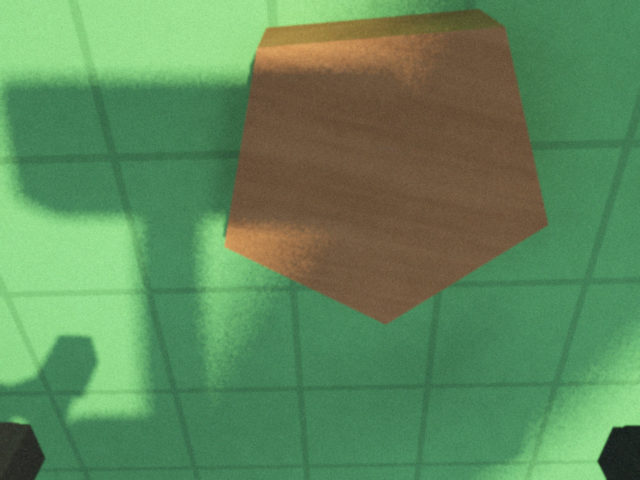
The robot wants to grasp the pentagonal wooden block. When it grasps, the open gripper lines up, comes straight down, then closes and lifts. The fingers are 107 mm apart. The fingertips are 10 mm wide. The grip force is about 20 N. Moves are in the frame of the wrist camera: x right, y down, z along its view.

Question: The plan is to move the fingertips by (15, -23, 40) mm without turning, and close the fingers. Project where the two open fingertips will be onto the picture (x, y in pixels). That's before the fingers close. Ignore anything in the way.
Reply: (176, 297) and (579, 298)

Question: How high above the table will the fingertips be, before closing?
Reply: 8 mm

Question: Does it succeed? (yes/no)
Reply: no

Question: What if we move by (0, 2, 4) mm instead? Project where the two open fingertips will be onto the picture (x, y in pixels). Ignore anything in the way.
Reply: (49, 443) and (588, 445)

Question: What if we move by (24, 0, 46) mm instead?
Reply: (213, 377) and (600, 379)

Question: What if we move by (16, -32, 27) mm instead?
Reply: (165, 264) and (610, 265)
